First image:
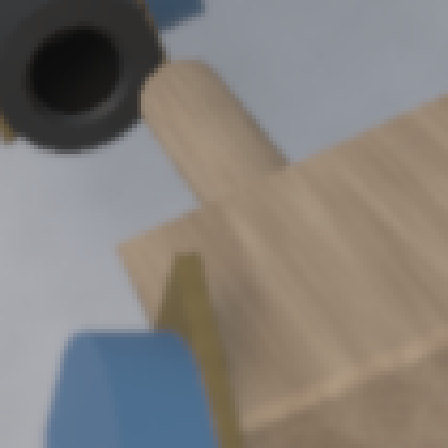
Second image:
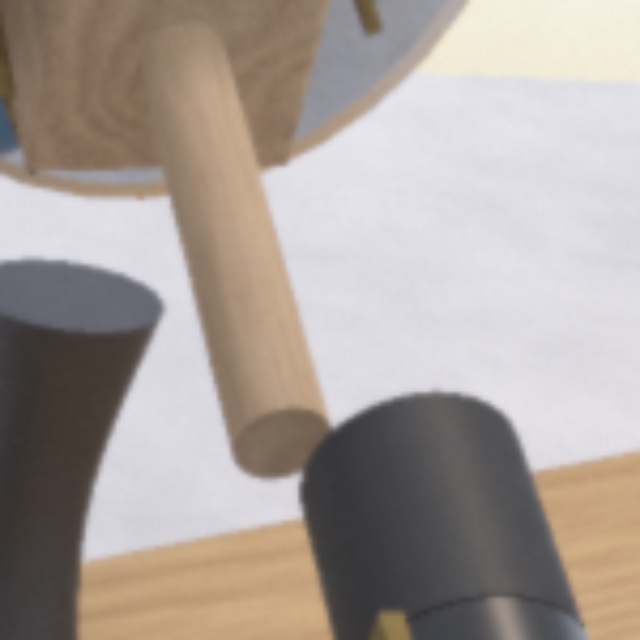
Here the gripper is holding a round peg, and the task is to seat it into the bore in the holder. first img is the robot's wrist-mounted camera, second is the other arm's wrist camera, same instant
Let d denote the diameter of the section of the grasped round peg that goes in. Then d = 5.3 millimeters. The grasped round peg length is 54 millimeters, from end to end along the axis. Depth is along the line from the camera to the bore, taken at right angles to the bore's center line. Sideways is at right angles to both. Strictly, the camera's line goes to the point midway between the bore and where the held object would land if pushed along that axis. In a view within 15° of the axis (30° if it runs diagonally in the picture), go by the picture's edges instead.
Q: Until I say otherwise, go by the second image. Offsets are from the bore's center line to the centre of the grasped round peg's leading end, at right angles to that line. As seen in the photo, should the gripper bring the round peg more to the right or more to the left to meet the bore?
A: It should bring it more to the right.
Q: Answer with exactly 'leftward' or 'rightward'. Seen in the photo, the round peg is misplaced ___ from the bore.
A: leftward
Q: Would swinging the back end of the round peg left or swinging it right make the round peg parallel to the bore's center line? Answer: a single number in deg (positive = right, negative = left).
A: 1
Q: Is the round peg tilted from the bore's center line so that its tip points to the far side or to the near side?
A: Far side
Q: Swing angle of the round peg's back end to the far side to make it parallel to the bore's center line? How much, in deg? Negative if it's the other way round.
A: 4
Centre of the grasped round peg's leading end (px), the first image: [182, 99]
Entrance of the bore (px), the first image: [77, 75]
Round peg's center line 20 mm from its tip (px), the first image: [267, 214]
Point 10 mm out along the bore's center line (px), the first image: [107, 137]
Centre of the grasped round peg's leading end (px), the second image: [282, 444]
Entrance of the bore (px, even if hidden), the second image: [409, 475]
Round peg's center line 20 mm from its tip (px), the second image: [217, 198]
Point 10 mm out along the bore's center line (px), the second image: [371, 348]
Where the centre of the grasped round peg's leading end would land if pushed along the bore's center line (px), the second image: [298, 508]
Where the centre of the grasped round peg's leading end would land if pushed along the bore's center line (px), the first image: [165, 70]
